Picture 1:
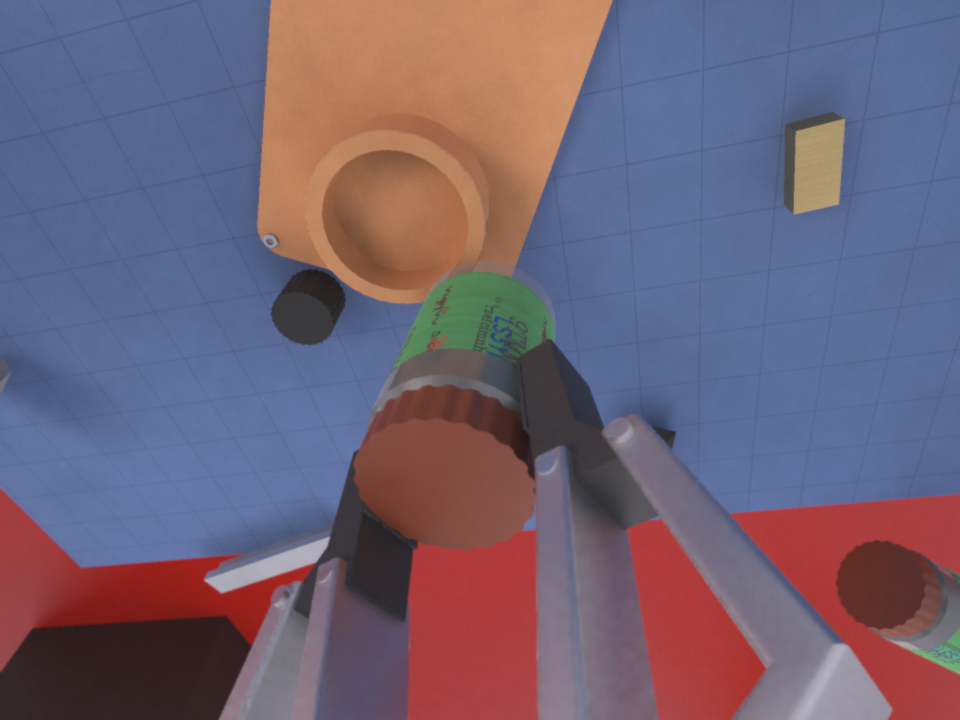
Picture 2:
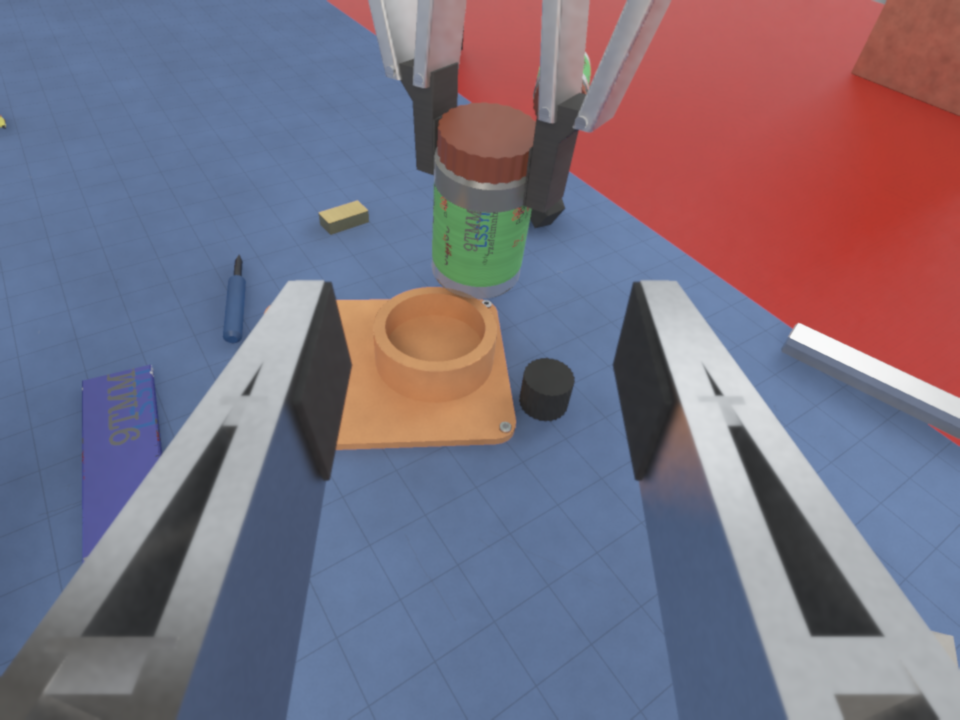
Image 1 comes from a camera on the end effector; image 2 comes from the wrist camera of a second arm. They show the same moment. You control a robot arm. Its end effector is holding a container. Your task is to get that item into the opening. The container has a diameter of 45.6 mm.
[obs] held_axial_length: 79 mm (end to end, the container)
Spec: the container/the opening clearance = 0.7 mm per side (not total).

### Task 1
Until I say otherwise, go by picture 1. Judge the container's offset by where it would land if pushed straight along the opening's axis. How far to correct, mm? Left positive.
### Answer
37.6 mm
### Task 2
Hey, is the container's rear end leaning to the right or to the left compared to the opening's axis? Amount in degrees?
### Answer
Left, 5°
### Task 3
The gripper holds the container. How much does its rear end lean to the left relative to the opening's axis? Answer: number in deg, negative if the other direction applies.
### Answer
+5
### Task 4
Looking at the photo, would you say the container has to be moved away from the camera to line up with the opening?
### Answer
No
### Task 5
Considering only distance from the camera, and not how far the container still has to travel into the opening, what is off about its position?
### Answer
It is too far from the camera
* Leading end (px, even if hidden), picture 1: (489, 319)
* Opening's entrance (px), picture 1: (395, 225)
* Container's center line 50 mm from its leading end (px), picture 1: (464, 410)
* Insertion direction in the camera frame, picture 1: [0.06, -0.58, 0.81]
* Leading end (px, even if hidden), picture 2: (475, 270)
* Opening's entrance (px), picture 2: (435, 325)
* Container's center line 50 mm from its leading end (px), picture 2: (484, 188)
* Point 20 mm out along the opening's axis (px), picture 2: (436, 292)
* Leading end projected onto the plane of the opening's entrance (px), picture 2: (475, 274)
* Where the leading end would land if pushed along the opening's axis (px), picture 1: (489, 314)
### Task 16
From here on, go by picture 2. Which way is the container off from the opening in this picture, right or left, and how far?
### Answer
Right, 18.2 mm
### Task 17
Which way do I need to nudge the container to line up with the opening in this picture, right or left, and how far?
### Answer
Left, 18.2 mm
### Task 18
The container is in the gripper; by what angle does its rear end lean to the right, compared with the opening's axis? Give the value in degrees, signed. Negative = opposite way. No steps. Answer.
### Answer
+1
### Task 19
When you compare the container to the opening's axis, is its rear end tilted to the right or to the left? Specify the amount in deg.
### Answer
Right, 1°
